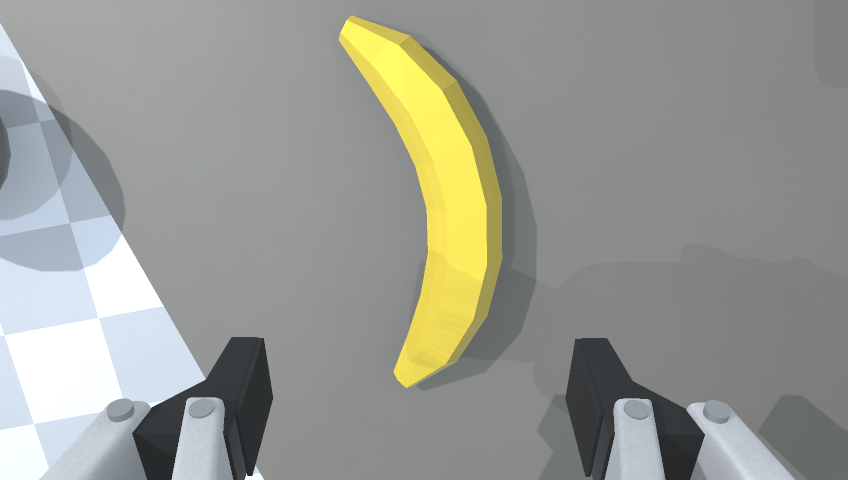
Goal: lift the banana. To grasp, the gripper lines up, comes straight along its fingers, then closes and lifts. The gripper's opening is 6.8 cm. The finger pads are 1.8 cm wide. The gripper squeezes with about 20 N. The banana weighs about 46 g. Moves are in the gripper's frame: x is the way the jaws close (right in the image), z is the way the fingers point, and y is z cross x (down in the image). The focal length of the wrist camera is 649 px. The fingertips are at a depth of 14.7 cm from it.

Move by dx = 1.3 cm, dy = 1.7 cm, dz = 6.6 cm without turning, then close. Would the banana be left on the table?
Yes.

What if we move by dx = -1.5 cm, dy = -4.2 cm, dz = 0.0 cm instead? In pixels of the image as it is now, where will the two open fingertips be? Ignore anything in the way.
(164, 204) and (519, 206)

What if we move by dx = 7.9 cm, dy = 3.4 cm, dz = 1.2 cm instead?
(586, 432) and (838, 433)

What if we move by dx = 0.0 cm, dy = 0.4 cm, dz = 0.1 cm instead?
(272, 378) and (566, 379)

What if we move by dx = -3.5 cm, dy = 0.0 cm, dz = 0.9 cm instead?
(129, 340) and (415, 341)

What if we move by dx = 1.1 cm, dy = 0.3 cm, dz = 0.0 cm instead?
(316, 378) and (614, 379)

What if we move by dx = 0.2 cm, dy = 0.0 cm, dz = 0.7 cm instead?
(284, 349) and (573, 349)

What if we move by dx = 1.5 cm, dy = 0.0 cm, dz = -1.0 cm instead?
(330, 402) and (649, 403)
